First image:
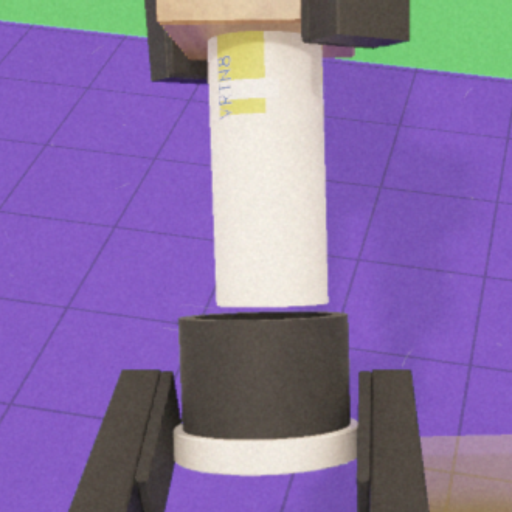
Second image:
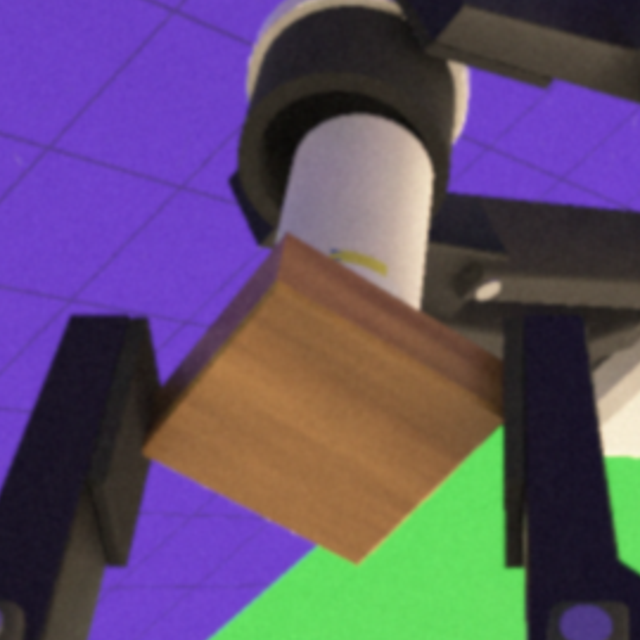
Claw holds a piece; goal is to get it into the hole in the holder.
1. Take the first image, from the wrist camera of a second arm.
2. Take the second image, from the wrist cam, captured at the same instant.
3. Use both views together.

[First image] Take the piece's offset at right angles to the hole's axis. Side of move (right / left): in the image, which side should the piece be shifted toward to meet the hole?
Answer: Left
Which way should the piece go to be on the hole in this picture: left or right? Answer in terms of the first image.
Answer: left
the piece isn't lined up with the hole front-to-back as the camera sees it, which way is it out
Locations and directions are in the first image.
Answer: forward, toward the camera
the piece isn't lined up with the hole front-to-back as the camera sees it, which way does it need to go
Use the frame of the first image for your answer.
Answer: back, away from the camera
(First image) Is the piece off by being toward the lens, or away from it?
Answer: Toward the lens, 2.3 mm.
